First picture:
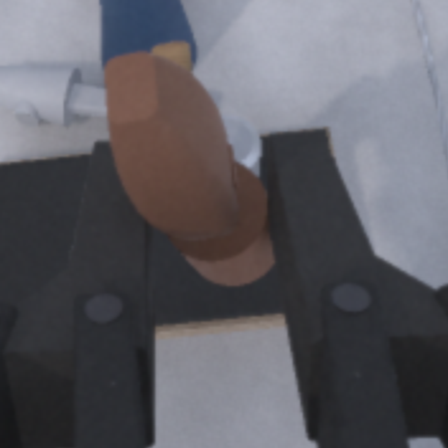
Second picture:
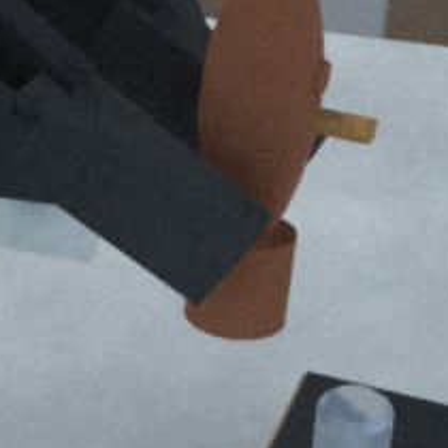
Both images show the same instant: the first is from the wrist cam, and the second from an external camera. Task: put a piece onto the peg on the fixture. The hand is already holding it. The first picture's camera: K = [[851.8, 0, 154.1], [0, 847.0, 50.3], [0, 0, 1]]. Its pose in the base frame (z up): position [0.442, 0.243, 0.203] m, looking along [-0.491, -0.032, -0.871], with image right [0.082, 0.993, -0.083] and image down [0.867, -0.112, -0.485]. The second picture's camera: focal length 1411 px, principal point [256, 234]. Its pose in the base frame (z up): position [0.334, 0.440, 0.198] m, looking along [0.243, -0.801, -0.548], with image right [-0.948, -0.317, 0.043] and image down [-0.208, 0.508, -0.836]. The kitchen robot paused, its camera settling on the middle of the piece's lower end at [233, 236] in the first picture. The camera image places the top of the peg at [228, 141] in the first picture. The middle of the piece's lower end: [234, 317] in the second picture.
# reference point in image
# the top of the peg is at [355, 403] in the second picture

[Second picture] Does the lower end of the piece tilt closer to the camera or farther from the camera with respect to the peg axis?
closer

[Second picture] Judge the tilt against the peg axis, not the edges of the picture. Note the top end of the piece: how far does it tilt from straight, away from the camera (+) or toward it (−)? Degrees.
10.4°

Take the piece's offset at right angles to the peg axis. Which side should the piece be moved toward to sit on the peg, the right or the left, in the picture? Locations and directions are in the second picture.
right

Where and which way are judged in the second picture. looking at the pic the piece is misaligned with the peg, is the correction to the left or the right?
to the right

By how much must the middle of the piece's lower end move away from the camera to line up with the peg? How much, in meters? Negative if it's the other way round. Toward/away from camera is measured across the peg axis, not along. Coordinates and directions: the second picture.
-0.008

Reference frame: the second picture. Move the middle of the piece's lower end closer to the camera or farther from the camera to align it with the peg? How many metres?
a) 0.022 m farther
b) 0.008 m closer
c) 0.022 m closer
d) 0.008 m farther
b
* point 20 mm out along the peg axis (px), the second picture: [365, 312]
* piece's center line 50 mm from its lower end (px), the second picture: [267, 44]
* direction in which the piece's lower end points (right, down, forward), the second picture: [-0.12, 0.91, 0.39]
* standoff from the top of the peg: 0.011 m
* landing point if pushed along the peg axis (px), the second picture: [232, 366]
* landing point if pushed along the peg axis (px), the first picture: [233, 253]

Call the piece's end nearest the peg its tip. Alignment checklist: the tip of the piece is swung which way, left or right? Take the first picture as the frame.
right

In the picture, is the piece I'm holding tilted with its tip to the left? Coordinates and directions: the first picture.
No

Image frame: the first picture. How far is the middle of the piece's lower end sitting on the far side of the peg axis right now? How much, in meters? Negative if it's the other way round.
-0.024
